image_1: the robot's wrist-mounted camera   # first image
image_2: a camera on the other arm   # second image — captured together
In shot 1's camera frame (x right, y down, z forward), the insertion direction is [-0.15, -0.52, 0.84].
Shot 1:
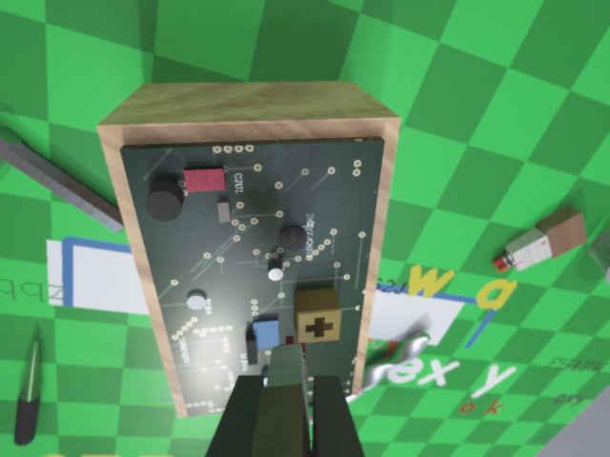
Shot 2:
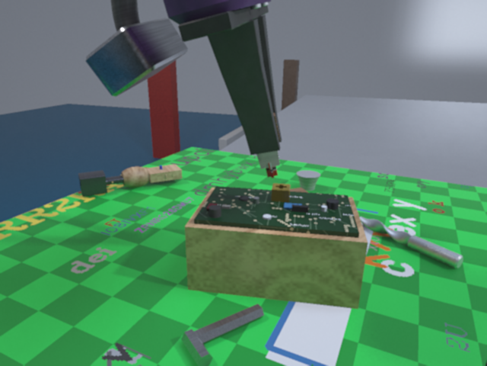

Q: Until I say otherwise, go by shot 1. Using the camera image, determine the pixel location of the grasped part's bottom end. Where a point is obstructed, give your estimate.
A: [291, 347]
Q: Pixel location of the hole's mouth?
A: [319, 327]
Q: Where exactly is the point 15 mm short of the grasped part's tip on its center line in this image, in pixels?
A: [289, 394]
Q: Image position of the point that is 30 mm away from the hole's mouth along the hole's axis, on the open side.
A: [346, 441]
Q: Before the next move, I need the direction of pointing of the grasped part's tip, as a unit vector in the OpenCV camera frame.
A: [-0.01, -0.32, 0.95]
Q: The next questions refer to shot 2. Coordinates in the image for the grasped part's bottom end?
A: [272, 175]
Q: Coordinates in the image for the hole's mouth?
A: [281, 186]
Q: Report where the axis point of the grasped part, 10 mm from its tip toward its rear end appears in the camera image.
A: [269, 161]
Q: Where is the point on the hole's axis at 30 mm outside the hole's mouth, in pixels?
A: [283, 141]
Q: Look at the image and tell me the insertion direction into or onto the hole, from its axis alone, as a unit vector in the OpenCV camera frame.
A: [-0.01, 0.94, 0.34]
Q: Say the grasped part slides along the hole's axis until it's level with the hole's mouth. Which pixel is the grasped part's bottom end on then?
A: [272, 190]
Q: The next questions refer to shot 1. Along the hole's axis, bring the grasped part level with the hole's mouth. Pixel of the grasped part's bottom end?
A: [286, 316]
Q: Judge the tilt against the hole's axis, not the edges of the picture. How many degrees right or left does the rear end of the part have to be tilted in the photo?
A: 6° right.
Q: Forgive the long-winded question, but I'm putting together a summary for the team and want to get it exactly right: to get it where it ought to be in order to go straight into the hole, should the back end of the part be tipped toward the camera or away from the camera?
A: Away
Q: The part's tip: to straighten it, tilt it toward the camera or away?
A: Toward, by 14°.
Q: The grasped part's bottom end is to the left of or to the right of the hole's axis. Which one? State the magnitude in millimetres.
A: 7.7 mm left
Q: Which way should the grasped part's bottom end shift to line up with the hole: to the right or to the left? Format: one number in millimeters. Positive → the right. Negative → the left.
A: 7.7
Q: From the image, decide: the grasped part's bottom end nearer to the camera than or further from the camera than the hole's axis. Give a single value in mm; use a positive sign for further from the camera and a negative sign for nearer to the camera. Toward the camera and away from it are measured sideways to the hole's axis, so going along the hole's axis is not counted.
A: -6.6
